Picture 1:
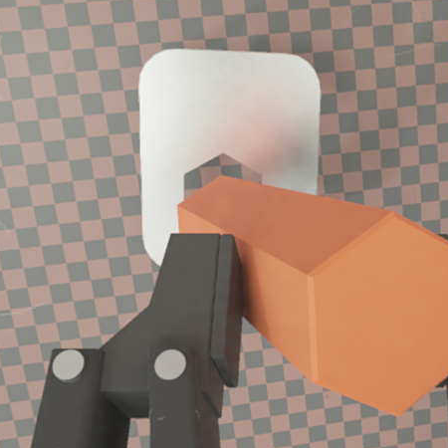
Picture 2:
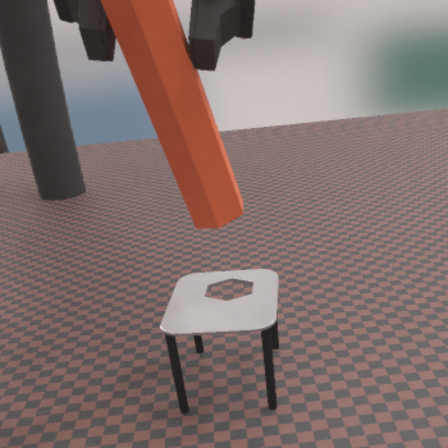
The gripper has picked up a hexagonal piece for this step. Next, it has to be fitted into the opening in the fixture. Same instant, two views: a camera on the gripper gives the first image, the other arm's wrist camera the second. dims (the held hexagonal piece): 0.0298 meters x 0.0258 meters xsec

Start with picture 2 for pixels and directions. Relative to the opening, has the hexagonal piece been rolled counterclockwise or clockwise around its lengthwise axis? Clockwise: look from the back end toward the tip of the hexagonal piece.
Counterclockwise

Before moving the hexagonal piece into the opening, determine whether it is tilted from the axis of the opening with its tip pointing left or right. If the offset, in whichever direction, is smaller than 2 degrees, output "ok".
Right

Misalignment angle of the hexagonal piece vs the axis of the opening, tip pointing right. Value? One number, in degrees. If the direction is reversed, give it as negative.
13

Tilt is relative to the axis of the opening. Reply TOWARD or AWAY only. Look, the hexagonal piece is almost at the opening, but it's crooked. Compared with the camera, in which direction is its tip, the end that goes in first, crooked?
AWAY

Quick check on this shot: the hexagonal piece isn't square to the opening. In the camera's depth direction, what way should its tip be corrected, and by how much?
Toward the camera, 6°

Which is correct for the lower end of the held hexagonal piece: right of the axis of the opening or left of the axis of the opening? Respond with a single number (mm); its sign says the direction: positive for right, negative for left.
0.0

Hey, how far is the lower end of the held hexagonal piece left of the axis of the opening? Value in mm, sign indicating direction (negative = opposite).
0.0
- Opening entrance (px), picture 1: [223, 196]
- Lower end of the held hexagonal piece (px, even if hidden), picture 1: [223, 227]
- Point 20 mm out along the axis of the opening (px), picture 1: [223, 210]
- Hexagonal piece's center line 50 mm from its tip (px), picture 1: [273, 253]
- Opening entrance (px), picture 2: [229, 289]
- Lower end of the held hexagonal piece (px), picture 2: [220, 216]
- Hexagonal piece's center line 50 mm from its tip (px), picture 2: [183, 119]
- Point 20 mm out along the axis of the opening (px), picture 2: [225, 255]
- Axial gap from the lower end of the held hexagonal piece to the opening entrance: 41.5 mm
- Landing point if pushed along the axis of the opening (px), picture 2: [229, 289]
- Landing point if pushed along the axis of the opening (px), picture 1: [223, 196]
